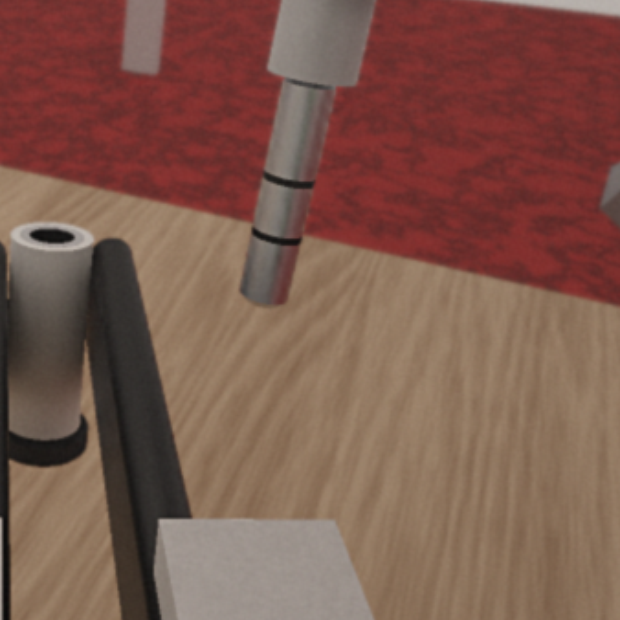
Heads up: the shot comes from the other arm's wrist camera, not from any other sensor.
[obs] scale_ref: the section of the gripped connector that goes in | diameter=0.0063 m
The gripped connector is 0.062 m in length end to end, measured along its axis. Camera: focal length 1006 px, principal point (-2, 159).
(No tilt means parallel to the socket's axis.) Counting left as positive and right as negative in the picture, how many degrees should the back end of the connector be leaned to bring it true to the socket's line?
5°
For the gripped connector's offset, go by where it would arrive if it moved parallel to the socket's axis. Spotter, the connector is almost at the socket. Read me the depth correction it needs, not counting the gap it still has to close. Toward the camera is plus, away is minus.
-18 mm
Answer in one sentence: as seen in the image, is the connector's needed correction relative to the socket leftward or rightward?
Its needed correction is leftward.
